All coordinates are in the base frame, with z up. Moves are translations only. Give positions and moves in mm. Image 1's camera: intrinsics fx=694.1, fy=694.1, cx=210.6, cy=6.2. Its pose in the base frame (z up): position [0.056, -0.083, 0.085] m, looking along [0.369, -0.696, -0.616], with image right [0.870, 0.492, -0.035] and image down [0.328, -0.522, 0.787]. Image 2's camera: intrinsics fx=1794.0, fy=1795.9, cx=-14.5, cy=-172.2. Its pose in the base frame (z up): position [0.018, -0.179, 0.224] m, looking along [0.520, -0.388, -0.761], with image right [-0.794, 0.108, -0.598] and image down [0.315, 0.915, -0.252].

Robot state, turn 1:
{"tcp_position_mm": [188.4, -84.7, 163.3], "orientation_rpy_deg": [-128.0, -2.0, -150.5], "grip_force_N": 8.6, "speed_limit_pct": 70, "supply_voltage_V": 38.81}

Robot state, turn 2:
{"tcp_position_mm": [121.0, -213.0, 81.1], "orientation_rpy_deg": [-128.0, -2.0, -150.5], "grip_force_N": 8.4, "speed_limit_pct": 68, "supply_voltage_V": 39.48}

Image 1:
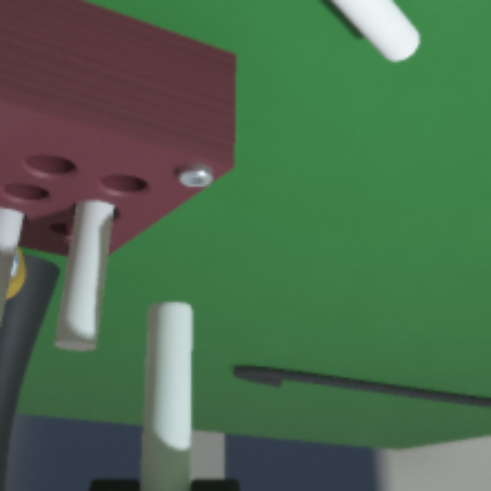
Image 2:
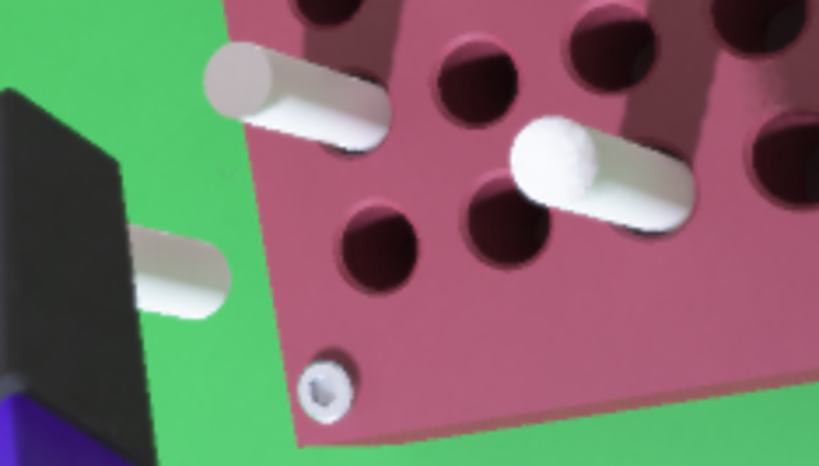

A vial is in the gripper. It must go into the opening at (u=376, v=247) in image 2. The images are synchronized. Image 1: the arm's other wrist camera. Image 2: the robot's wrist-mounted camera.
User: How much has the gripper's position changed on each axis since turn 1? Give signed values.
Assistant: [-67.4, -128.3, -82.2]
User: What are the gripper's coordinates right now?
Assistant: [121.0, -213.0, 81.1]
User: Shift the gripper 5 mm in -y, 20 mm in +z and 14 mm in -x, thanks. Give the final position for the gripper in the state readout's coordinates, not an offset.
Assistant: [107.0, -218.0, 101.1]
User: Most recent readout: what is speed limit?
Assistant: 68%
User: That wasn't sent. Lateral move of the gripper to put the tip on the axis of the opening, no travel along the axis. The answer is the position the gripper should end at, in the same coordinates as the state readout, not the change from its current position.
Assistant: [110.0, -216.1, 81.1]
